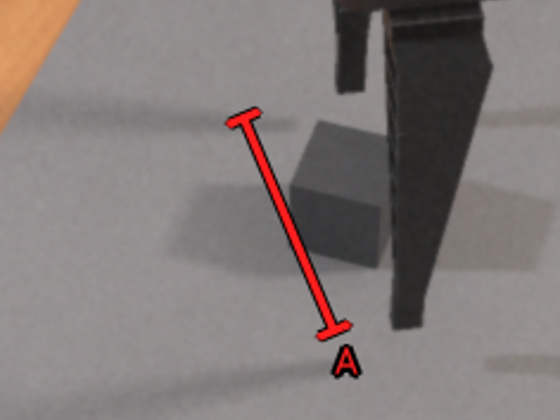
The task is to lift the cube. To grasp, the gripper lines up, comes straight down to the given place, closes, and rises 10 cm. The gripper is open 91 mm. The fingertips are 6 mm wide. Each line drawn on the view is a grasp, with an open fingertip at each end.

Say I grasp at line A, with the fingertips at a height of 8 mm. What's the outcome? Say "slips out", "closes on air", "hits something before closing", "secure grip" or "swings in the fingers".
slips out
